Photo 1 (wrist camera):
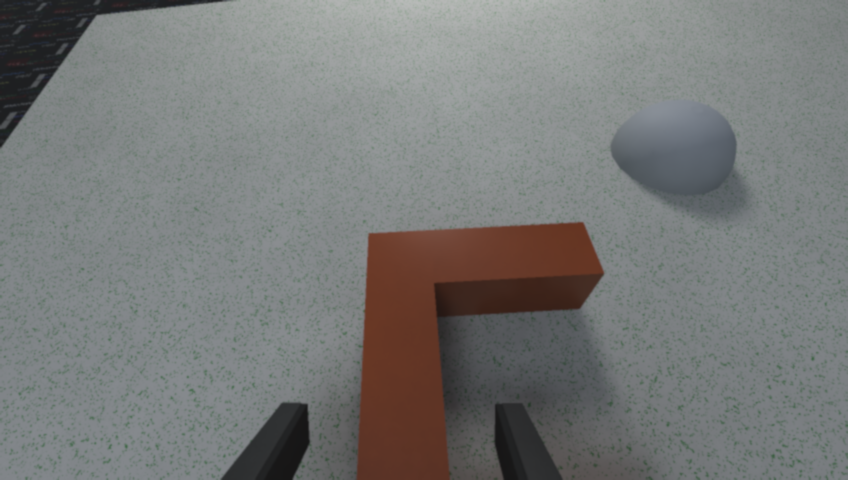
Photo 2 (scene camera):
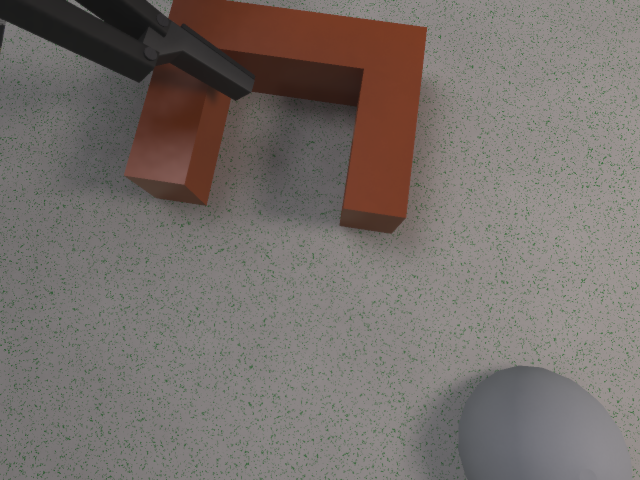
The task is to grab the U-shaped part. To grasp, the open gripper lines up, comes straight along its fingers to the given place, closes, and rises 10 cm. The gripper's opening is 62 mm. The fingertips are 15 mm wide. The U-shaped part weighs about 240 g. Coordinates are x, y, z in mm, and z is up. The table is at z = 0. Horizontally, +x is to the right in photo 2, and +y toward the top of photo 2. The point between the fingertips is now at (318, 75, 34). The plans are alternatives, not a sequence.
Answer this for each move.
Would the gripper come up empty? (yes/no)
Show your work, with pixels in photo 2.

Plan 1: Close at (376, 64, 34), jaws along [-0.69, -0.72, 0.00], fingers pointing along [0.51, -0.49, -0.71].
Open fingertips: (335, 86) and (417, 9)
Their height above the table: 34 mm
Way in: clear.
The fingers overlap it by 7 mm from their tips.
They meet a corner or a slope.
That's too steep for friction to hold.
Answer: yes

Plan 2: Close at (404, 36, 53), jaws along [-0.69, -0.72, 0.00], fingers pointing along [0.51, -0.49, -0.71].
Open fingertips: (404, 117) and (494, 27)
Their height above the table: 53 mm
Way in: clear.
Between the pads: nothing. They close 20 mm to the side of it.
Answer: yes

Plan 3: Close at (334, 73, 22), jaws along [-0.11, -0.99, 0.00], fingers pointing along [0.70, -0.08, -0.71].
Open fingertips: (289, 99) and (302, 0)
Their height above the table: 22 mm
Way in: clear.
The fingers overlap it by 24 mm from their tips.
Width at the pads: 29 mm
Once gripped, the pads press on it head-on.
Weight: about 240 g
Center of mass: (288, 100)
The pads can hold that.
Answer: no
